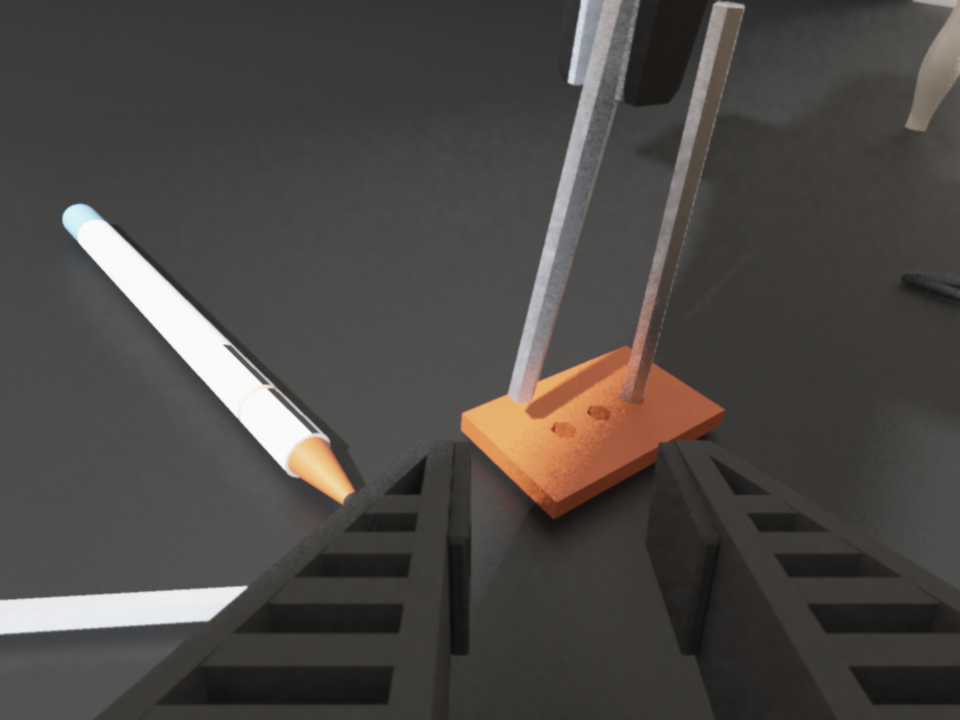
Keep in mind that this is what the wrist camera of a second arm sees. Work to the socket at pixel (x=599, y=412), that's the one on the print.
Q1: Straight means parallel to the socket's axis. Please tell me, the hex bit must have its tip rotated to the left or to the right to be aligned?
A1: To the right.

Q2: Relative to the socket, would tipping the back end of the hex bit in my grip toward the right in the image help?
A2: No

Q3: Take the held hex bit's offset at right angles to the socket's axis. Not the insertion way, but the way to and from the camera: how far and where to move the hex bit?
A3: 11 mm farther from the camera

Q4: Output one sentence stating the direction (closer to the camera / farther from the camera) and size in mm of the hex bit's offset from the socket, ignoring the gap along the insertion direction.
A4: The hex bit is 11 mm closer to the camera.

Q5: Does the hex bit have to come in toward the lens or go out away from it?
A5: out

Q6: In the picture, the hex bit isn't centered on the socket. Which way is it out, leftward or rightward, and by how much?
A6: Leftward, 15 mm

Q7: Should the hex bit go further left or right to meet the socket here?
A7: right

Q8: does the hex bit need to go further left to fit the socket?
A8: no

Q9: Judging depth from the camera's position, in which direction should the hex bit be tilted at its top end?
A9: Away from the camera's position

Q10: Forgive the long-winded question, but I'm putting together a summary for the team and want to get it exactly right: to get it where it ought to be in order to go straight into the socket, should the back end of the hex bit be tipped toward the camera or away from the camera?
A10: Away

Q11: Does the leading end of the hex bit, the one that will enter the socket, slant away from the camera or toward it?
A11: away
